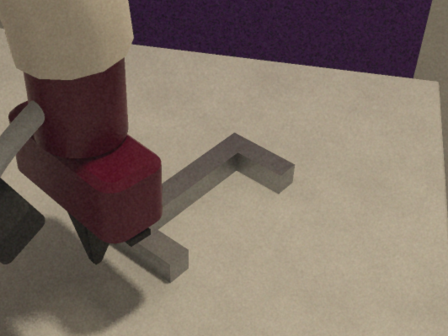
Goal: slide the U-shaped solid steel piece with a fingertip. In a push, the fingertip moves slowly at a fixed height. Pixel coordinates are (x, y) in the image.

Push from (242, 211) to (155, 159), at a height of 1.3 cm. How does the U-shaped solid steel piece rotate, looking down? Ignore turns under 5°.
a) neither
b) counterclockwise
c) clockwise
b
